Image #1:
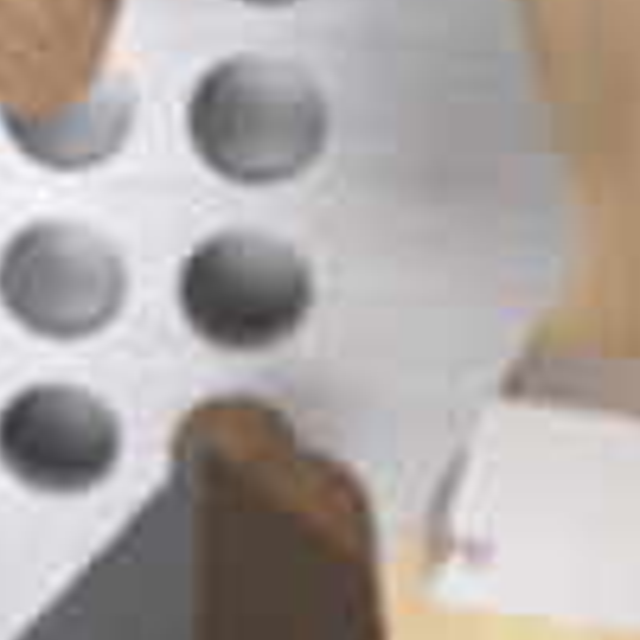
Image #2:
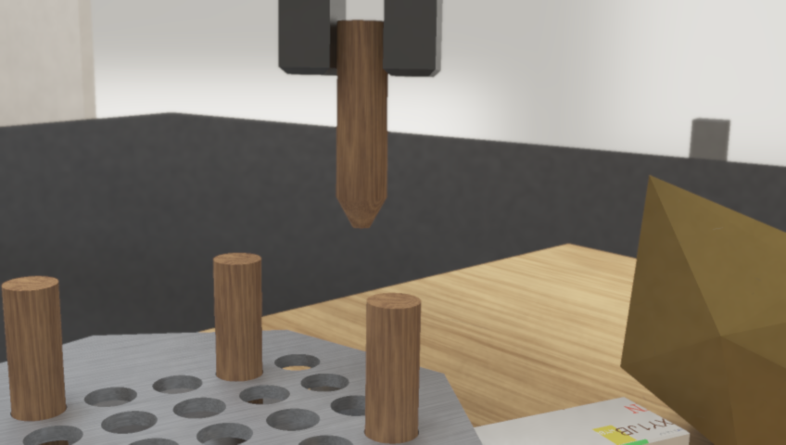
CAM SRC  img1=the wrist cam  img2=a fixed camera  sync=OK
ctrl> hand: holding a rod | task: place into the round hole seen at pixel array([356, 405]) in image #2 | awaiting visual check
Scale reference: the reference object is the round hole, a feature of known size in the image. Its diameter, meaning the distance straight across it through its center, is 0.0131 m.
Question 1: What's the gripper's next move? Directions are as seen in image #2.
Swing the rod's back end 3° closer to the camera, pivoting on its tip. Shift the rod 0.9 mm left and 6.8 mm closer to the camera. Then slide it straight in.
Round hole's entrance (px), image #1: [244, 291]
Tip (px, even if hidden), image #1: [285, 477]
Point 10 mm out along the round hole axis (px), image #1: [241, 337]
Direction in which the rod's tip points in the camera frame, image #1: [0.00, -0.45, 0.89]
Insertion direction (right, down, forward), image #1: [0.03, -0.50, 0.87]
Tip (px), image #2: [361, 227]
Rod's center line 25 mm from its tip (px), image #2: [362, 126]
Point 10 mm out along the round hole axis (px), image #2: [356, 368]
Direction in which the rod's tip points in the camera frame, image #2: [-0.01, 0.99, 0.15]
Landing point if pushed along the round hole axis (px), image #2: [359, 394]
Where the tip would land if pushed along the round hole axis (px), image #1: [291, 241]
